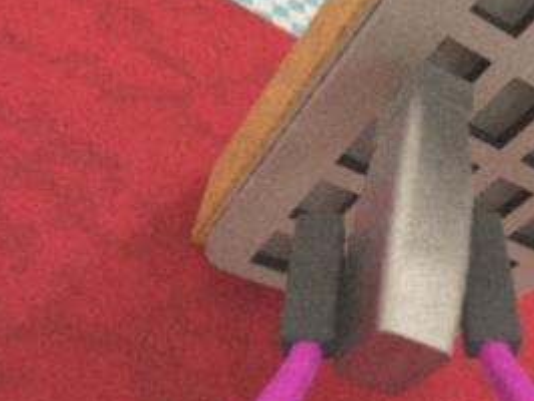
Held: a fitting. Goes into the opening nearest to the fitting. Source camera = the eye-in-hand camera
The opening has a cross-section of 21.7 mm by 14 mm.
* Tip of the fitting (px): [424, 101]
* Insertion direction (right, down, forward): [0.01, -0.68, 0.74]
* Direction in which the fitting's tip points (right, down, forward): [0.14, -0.65, 0.75]
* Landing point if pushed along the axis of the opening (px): [422, 79]
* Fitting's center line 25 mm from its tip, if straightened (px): [429, 182]
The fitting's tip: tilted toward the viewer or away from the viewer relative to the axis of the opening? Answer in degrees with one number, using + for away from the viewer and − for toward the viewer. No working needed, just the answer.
2
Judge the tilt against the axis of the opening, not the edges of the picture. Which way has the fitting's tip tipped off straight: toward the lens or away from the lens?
Away from the lens, by 2°.
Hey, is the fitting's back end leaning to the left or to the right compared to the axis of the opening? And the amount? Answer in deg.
7° left
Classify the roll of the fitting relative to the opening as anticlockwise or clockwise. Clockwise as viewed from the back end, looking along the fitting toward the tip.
Anticlockwise
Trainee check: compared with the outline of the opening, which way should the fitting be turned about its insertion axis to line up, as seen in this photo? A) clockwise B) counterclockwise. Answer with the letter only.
A
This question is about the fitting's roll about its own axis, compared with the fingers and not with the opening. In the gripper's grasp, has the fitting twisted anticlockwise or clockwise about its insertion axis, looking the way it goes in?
Clockwise
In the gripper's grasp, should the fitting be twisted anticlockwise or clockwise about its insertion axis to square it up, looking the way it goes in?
Anticlockwise
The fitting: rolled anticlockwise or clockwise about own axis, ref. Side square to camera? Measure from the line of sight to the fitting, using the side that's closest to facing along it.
Clockwise
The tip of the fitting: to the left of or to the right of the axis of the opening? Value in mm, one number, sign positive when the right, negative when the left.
-4.6
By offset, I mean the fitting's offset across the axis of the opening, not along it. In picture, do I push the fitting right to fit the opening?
Yes
